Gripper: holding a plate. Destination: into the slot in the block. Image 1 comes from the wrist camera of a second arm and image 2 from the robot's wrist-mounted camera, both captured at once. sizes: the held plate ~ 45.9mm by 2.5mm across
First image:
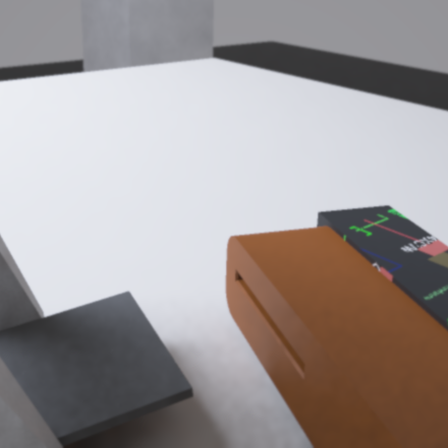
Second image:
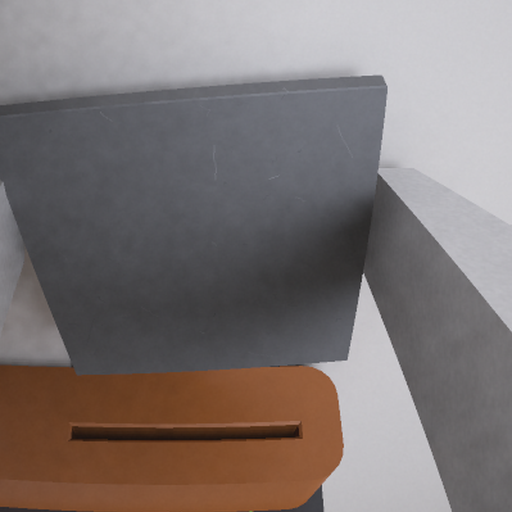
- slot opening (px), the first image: (265, 317)
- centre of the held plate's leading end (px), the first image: (158, 337)
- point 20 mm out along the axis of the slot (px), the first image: (187, 328)
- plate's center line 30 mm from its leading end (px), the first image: (34, 379)
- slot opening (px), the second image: (185, 433)
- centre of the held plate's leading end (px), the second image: (211, 364)
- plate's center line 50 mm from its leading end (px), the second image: (184, 129)
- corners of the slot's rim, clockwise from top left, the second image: (71, 425), (298, 423), (300, 436), (70, 437)
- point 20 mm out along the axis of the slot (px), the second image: (189, 397)
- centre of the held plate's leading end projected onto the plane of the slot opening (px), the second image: (202, 416)
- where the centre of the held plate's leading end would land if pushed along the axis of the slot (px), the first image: (260, 322)
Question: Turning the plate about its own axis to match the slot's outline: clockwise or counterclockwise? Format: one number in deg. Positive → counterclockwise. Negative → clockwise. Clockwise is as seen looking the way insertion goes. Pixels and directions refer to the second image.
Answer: +1
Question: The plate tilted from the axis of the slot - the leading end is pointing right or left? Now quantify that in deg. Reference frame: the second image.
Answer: right, 8°
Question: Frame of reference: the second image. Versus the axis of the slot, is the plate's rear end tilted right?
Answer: no
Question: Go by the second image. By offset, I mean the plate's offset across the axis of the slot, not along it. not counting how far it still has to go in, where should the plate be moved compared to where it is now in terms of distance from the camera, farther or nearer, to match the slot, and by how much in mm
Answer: nearer, 4.0 mm
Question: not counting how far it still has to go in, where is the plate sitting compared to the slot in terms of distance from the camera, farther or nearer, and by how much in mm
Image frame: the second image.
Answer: farther, 4.0 mm
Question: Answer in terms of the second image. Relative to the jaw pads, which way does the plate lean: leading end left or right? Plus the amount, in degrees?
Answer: right, 7°
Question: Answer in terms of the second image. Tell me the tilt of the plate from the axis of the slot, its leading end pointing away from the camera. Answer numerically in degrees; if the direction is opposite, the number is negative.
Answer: -7
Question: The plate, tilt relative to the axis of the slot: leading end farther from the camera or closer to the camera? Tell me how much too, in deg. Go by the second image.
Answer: closer, 7°
